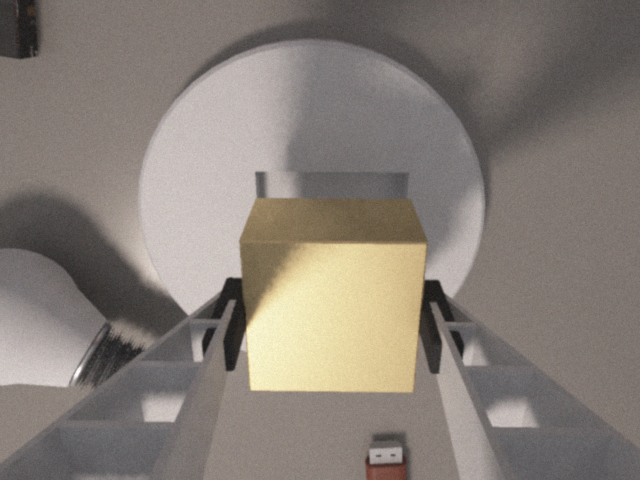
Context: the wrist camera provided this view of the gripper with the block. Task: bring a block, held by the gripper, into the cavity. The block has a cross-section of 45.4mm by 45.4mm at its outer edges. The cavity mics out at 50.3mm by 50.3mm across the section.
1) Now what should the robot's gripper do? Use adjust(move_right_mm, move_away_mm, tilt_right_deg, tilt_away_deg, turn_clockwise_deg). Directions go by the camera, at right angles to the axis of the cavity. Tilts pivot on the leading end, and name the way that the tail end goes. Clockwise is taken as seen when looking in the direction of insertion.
adjust(-0.4, 0.5, 0, 0, 0)

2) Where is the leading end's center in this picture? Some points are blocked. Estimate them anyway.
(332, 267)

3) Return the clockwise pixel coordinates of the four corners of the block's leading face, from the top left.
(257, 198), (408, 200), (399, 328), (264, 326)

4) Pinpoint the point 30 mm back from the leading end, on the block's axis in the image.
(332, 318)

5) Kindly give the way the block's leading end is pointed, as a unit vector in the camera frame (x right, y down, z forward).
[0.02, -0.42, 0.91]

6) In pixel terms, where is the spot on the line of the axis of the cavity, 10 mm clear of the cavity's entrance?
(331, 254)

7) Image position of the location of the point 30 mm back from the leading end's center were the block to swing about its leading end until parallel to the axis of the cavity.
(332, 318)

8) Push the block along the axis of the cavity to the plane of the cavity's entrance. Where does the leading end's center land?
(332, 240)
